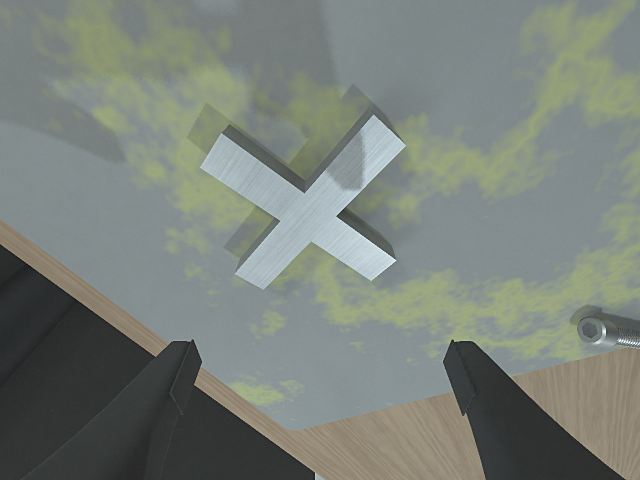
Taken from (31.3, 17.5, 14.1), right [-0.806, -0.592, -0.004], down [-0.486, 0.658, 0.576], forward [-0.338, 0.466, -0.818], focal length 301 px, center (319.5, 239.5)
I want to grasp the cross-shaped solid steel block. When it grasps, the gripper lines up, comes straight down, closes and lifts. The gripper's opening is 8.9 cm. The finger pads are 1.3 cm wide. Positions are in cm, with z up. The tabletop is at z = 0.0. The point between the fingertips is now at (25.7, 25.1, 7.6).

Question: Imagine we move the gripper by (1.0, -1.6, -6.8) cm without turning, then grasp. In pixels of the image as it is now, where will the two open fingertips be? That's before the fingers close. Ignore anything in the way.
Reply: (236, 211) and (412, 210)

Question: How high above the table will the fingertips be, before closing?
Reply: 0.8 cm

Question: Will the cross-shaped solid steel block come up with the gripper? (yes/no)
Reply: yes
